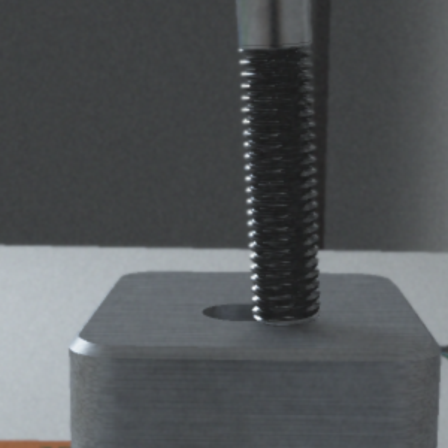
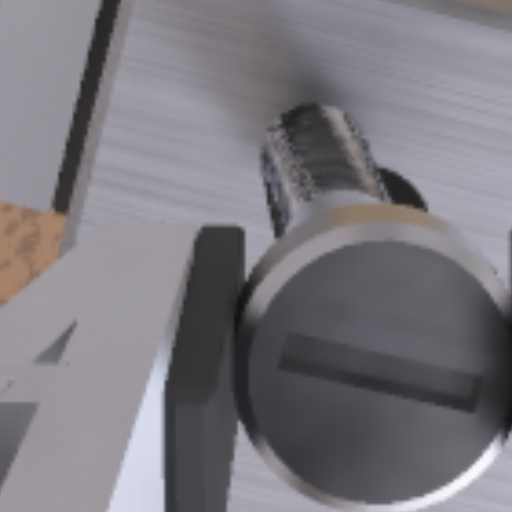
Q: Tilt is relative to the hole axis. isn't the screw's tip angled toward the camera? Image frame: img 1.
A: no
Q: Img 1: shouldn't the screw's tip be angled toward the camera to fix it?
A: yes
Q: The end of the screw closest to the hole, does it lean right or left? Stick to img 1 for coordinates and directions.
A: It leans right.
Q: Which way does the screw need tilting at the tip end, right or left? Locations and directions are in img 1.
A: Left
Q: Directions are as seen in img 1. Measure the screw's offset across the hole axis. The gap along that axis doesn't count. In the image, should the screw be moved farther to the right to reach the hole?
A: No
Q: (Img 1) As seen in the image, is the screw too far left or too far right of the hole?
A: Too far right
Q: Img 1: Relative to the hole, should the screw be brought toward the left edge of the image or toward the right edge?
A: It should be brought toward the left edge.
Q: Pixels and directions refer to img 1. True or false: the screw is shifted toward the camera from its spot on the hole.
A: True
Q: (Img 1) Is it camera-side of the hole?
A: Yes.
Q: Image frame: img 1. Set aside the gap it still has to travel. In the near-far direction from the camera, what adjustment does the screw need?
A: Move it farther from the camera.
